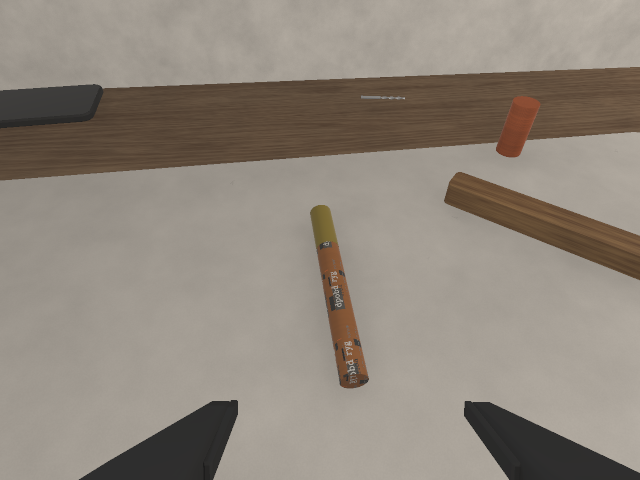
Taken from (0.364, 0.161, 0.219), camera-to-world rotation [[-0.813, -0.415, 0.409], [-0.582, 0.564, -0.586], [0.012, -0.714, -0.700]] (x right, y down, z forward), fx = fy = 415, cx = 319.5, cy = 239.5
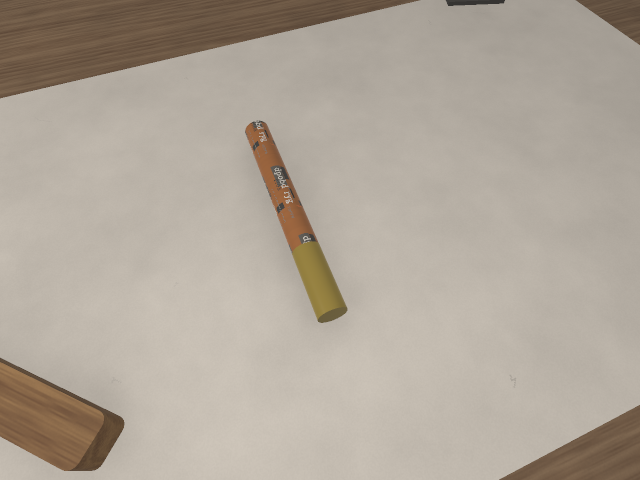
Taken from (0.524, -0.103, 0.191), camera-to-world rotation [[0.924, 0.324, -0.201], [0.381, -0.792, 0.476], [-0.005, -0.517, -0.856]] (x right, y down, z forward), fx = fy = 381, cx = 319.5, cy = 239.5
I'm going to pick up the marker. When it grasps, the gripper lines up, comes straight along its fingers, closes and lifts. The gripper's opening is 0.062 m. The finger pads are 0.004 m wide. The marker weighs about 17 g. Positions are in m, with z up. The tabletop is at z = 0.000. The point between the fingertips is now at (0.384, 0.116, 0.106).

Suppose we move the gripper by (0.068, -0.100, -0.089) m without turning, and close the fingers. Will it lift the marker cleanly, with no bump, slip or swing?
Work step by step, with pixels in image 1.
Open fingertips: (287, 278) and (384, 279)
Their height above the table: 0.017 m
Way in: clear.
The fingers overlap it by 0.001 m from their tips.
They meet a corner or a slope.
That's too steep for friction to hold.
Answer: No

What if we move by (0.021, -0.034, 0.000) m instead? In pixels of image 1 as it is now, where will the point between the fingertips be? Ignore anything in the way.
(353, 293)

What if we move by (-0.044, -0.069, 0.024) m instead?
(614, 268)

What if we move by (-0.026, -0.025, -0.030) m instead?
(451, 433)

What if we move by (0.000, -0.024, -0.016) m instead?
(386, 370)
